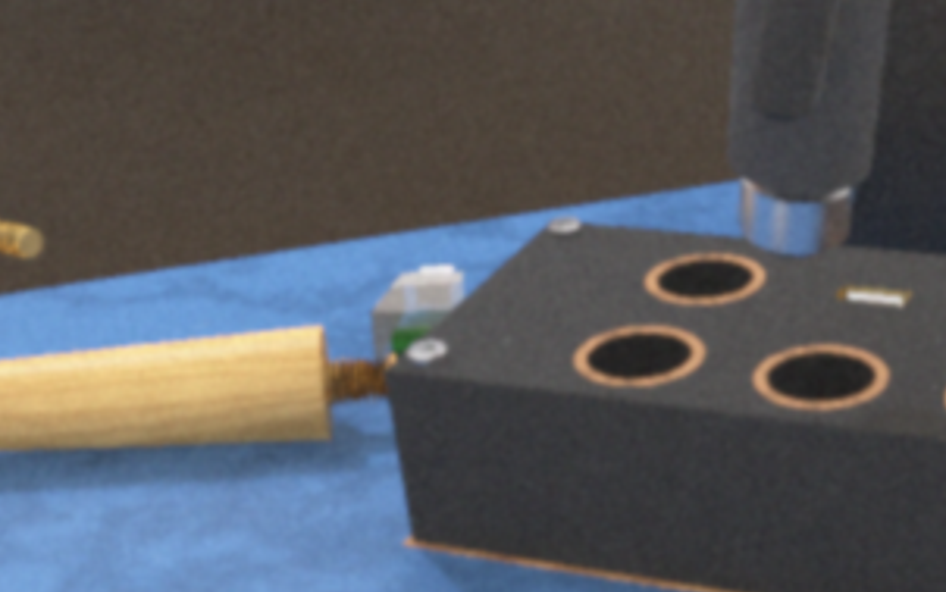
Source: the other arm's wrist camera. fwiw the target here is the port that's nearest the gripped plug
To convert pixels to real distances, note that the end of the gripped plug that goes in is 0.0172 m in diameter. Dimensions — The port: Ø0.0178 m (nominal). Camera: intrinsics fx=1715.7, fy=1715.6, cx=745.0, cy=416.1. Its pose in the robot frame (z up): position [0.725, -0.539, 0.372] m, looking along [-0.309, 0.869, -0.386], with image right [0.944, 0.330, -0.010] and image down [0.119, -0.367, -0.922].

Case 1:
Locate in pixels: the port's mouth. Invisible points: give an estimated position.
(821, 376)
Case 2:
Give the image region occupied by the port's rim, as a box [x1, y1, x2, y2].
[765, 351, 876, 402]
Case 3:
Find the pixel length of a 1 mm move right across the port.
6.3
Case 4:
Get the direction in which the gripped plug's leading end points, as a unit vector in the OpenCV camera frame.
[-0.05, 0.77, 0.64]
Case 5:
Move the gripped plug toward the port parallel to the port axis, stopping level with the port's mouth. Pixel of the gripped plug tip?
(797, 375)
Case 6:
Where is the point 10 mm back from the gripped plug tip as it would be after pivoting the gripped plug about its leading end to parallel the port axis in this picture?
(790, 175)
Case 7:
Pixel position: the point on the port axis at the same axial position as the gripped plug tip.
(816, 237)
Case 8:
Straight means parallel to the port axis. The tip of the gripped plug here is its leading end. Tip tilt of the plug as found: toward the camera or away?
As found, the tip is tilted 10.7° away from the camera.
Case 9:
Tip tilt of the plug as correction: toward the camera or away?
As correction, the tip should be tilted 10.7° toward the camera.
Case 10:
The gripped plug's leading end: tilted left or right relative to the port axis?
Left
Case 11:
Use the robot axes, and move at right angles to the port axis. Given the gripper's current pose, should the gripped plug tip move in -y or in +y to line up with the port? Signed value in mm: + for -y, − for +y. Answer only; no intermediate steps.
-0.5
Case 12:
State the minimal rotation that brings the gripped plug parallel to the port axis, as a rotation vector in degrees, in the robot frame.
[-8, -9, -1]
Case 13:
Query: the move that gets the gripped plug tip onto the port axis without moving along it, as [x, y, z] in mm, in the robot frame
[3.8, 0.5, 0.1]
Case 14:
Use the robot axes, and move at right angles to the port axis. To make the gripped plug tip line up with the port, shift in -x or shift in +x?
+x
